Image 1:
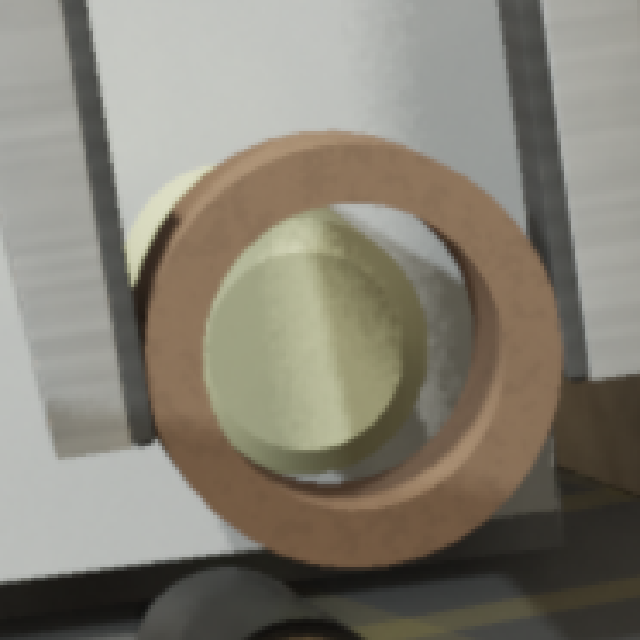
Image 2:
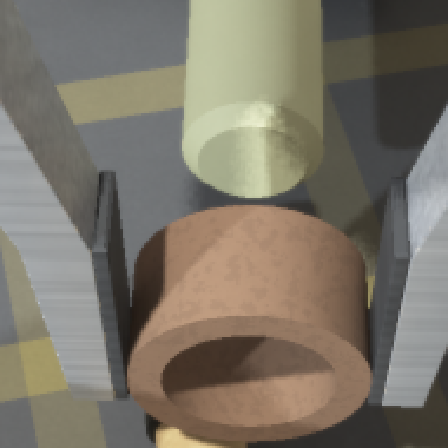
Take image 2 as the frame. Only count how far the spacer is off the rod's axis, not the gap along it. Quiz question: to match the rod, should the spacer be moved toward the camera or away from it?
Away from it

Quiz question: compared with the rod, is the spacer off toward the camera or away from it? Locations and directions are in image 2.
Toward it

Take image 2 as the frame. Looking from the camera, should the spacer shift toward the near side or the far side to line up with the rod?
Far side
